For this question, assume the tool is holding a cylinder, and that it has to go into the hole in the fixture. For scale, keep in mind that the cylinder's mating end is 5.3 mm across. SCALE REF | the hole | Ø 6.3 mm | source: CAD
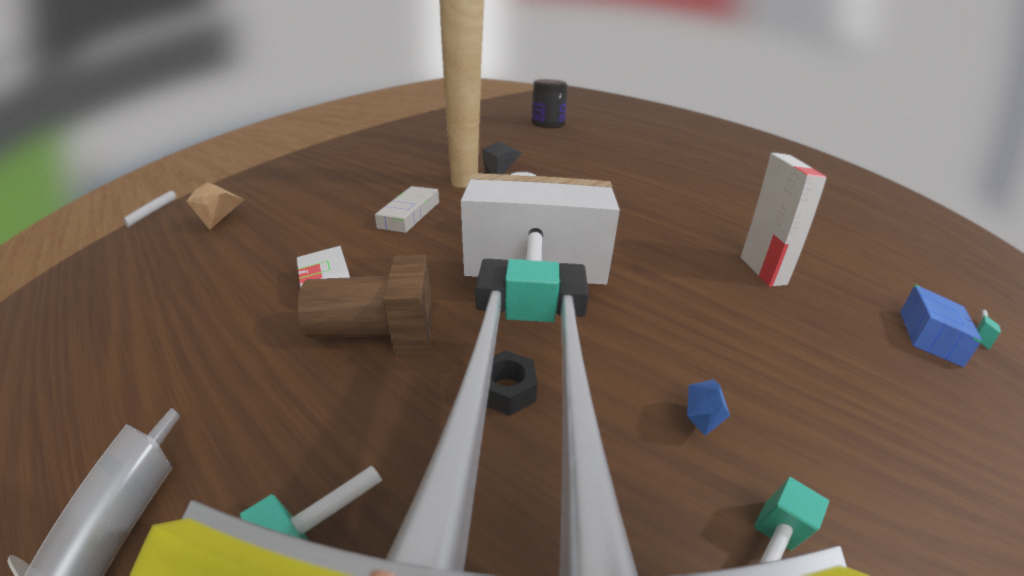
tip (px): (535,238)
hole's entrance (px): (535,234)
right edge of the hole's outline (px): (543,235)
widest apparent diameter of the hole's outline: 16 px
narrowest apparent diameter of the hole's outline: 14 px
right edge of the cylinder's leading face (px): (541,238)
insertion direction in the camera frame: [0.07, -0.58, 0.81]
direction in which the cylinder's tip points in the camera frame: [0.07, -0.58, 0.81]
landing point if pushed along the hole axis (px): (535,234)
